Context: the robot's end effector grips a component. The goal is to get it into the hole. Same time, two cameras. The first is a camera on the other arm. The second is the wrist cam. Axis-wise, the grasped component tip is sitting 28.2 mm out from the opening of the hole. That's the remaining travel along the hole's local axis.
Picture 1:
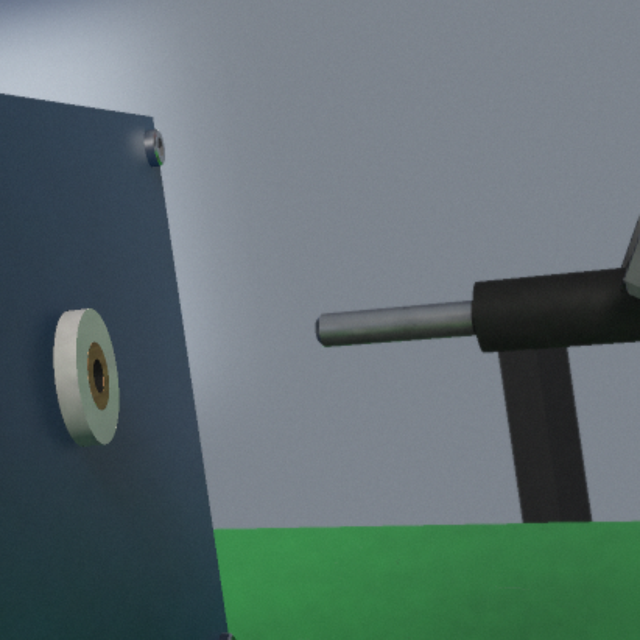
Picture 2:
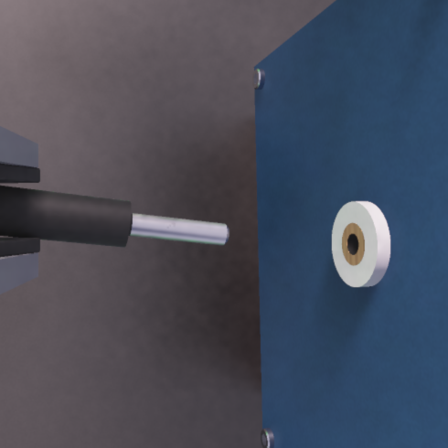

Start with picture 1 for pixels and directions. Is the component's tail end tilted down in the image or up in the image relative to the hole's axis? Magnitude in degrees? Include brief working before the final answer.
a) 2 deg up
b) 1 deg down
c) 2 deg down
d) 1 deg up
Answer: Tip at (318,330)
30 mm back along its center line: (598,307)
If it were straight, that would be at (598,299)
The difference has a component of 8.4 px down in the image
At about 9.24 px/mm, that's 8.4 / 9.24 = 0.9 mm
Its tail end leans asin(0.9 / 30) = 2° that way, so its tip points up in the image
Answer: c
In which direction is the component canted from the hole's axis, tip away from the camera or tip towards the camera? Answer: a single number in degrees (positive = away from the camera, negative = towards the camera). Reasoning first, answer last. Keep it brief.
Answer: If it were straight, the component would be seen about 82° from end-on
It's seen about 75° from end-on
Its tail end leans 82 - 75 = 7° towards the camera, so its tip points away from the camera
Answer: 7
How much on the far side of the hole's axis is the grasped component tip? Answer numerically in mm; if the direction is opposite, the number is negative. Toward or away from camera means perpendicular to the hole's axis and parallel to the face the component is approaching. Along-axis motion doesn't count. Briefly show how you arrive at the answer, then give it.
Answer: Picture 1: tip at (318,330), hole at (98,376)
Picture 2: tip at (226,234), hole at (353,244)
Let g be the gap along the axis, d the offset away from picture 1's camera, and s the offset downward in picture 1
s ≈ -2.5 mm
In picture 1 it looks 26.3 mm out along the axis: 0.96 g + 0.29 d = 26.3
In picture 2 it looks -2.3 mm across the axis (down is positive): 1.0 d - 0.09 s = -2.3
Solving: g = 28.2 mm, d = -2.5 mm
Answer: -2.5
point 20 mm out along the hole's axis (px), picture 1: (255,359)
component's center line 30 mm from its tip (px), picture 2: (53,216)
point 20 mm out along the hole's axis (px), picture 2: (262,246)
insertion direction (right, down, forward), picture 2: [0.93, 0.00, 0.36]
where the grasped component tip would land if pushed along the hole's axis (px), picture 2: (360,232)
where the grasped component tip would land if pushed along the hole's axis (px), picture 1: (90,356)
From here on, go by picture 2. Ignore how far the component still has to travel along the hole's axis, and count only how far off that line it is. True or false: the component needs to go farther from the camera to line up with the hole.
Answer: True
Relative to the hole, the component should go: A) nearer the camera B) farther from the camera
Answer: B
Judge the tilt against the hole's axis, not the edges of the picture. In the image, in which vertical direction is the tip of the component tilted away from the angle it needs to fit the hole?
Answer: Down
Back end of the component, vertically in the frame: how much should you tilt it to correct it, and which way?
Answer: 7°, down
